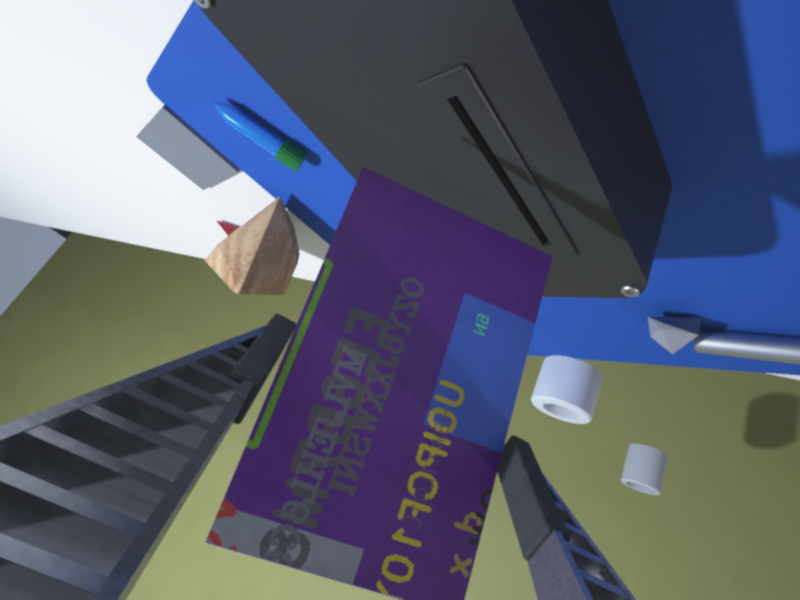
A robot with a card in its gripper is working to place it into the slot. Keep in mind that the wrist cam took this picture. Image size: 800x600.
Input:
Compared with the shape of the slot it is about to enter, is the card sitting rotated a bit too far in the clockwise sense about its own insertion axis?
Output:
No
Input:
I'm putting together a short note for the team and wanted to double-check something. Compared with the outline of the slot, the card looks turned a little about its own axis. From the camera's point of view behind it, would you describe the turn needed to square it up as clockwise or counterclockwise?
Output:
Clockwise
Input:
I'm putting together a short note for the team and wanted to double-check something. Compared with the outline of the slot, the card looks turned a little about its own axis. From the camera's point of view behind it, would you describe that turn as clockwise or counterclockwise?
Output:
Counterclockwise
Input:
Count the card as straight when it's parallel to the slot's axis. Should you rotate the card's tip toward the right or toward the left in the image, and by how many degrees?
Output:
Toward the right, 5.9°
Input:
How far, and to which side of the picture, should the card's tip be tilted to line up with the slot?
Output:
5.9° to the right
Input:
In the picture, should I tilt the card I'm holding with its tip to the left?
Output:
No
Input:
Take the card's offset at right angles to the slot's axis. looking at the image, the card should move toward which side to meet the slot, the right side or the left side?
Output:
the right side
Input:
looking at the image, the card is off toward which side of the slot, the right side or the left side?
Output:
the left side
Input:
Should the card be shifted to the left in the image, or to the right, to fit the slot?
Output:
It should be shifted to the right.
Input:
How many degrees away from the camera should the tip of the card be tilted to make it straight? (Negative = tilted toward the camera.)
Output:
5.3°
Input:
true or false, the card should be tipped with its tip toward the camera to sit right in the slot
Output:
false
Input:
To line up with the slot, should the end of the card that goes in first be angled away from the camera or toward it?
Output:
away
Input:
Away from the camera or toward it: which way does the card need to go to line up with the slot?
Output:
away
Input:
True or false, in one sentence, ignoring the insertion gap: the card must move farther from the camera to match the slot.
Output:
True, it must move farther from the camera.
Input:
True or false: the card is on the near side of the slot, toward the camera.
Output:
True
